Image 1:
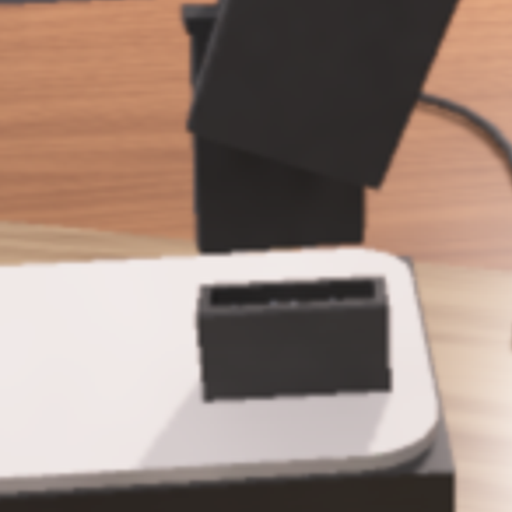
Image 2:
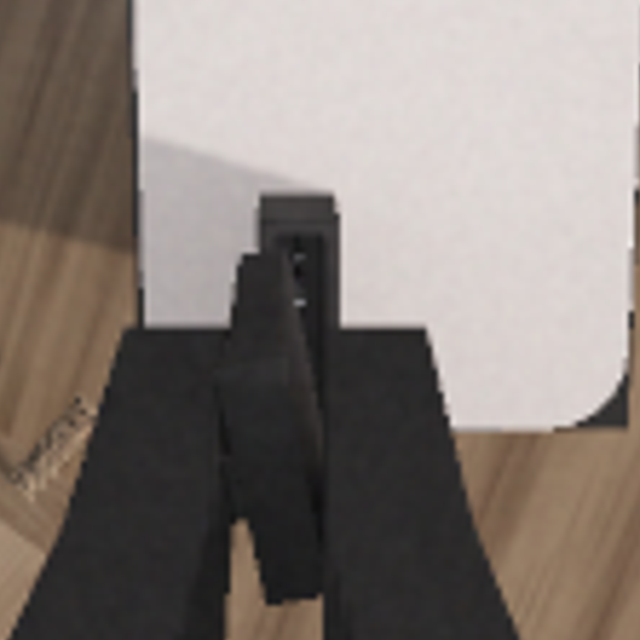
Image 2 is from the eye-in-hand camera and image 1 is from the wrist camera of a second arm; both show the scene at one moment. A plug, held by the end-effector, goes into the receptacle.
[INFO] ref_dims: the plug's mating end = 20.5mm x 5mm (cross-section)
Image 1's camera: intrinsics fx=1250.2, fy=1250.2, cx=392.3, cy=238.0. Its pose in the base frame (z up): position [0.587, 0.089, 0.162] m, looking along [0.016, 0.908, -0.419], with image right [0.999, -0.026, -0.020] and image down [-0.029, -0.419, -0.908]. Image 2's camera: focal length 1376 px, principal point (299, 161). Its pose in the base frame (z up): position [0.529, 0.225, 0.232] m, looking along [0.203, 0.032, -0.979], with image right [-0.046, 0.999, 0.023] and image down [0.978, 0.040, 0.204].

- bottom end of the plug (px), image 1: (280, 242)
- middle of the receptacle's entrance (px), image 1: (292, 293)
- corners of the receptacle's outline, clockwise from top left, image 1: (210, 287), (373, 279), (376, 298), (207, 307)
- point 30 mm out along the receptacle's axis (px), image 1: (278, 65)
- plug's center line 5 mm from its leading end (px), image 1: (280, 205)
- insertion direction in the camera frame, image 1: [0.02, 0.91, 0.42]
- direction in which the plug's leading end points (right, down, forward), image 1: [-0.05, 0.89, 0.44]
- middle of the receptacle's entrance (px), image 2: (299, 328)
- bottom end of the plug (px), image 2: (281, 343)
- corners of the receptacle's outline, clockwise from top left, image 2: (272, 234), (325, 233), (325, 419), (274, 419)
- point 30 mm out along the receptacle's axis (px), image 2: (307, 439)
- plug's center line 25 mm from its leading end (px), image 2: (274, 459)
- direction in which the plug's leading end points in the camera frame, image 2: [0.01, -0.27, 0.96]
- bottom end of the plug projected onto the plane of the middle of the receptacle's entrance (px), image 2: (280, 318)
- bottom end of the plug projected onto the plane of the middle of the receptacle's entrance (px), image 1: (283, 301)
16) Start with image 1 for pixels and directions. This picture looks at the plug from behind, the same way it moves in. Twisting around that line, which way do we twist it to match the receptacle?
Clockwise.
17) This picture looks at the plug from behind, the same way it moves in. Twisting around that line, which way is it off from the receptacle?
Counterclockwise.
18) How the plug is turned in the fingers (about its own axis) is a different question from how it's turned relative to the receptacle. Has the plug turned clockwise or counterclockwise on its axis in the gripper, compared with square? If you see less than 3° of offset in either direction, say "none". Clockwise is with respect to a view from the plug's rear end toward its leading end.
counterclockwise
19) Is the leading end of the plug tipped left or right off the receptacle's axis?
left
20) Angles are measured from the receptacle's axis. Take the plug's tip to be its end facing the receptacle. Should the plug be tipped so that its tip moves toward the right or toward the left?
Its tip should move toward the right.
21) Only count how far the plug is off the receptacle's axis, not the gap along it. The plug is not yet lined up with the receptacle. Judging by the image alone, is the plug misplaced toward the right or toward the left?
Toward the left
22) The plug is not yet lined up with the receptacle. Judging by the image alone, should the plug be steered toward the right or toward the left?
Toward the right
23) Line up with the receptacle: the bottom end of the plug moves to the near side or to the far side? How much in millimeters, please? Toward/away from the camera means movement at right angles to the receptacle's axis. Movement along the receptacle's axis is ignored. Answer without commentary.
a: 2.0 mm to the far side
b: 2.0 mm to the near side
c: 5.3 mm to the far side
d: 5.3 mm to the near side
a
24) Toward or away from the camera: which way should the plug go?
Away from the camera
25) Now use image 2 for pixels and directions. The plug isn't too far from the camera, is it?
No, it isn't.
